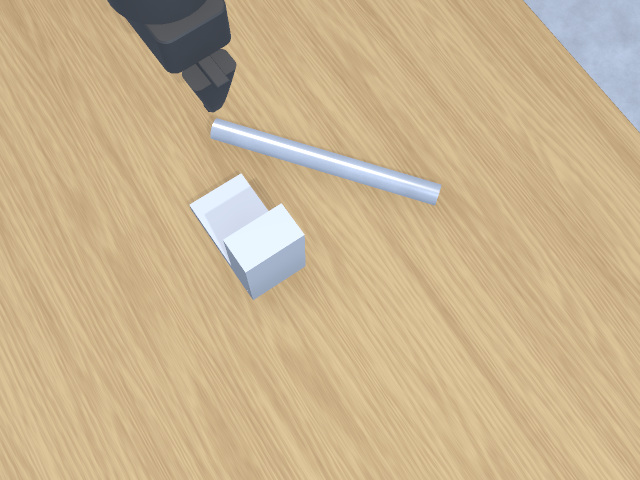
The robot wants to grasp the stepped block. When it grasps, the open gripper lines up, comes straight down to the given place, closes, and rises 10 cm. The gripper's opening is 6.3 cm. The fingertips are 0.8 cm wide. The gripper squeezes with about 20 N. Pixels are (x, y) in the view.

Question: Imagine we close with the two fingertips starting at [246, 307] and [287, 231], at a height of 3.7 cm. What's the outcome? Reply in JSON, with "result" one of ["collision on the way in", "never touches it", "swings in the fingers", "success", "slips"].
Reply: {"result": "collision on the way in"}
